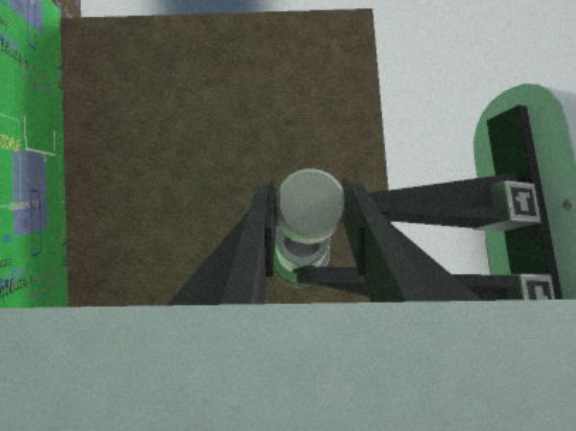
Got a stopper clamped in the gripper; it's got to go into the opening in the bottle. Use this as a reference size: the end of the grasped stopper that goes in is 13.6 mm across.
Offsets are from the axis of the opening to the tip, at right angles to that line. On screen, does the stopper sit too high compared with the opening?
Yes
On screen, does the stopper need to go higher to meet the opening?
No
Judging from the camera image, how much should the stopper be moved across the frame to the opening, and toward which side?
1.0 mm toward the right
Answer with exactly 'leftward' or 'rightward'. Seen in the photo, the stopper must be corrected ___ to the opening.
rightward
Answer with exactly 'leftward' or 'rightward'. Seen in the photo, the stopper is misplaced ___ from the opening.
leftward
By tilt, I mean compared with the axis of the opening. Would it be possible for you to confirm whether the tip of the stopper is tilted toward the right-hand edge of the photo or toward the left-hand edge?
It is tilted toward the left-hand edge.
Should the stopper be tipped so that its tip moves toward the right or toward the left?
Its tip should move toward the right.
